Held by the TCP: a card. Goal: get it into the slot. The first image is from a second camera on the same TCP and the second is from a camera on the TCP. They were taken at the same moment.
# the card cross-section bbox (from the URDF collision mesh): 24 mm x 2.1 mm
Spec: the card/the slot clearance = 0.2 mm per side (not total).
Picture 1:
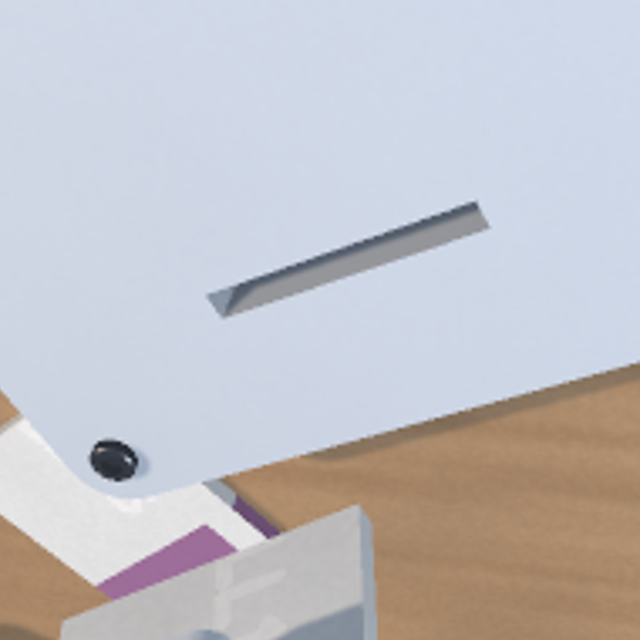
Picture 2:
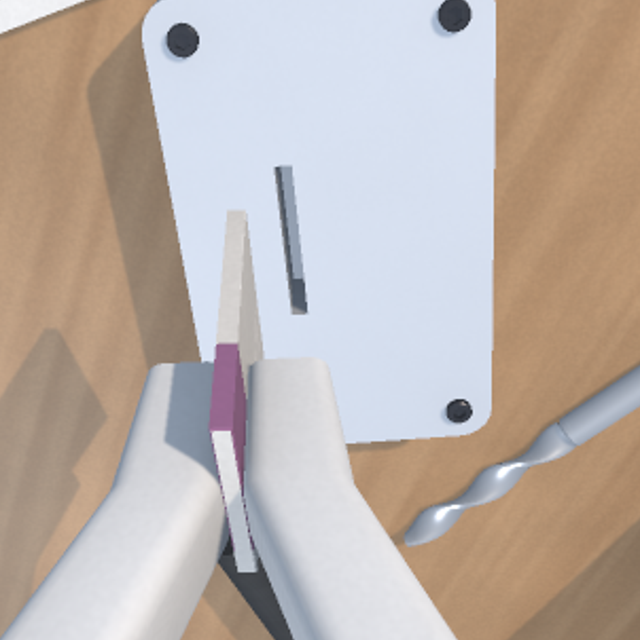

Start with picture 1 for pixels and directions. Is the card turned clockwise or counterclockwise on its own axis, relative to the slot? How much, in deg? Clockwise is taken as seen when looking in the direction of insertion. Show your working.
Across its leading end, its midline runs from [70, 628] to [365, 512]
Matched to the slot, that would run from [74, 632] to [361, 507]
So it's rolled about 3° clockwise
Answer: clockwise, 3°
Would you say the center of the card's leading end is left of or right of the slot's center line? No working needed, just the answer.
left
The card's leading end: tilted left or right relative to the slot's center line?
left
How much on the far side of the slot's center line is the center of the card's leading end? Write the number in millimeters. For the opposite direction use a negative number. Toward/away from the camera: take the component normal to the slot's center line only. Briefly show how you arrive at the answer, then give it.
Picture 1: leading end at [213, 572], slot at [341, 263]
Picture 2: leading end at [247, 289], slot at [291, 243]
Let g be the gap along the axis, d the offset away from picture 1's camera, and s the offset to the right in picture 1
s ≈ -1.8 mm
In picture 1 it looks 23.0 mm out along the axis: 0.63 g + 0.77 d + 0.01 s = 23.0
In picture 2 it looks 5.8 mm out along the axis: 0.41 g - 0.53 d + 0.74 s = 5.8
Solving: g = 27.2 mm, d = 7.6 mm
Answer: +7.6
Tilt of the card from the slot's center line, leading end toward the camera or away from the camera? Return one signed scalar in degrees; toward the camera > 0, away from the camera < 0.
-10
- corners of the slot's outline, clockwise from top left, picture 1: [205, 295], [475, 200], [490, 228], [222, 319]
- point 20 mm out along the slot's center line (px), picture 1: [284, 441]
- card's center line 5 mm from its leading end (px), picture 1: [210, 621]
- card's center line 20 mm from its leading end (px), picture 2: [240, 414]
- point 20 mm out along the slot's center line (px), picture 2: [287, 306]
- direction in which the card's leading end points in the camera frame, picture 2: [-0.02, -0.72, 0.70]
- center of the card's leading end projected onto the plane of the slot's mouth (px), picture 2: [259, 205]
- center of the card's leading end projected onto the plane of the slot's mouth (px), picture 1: [296, 325]
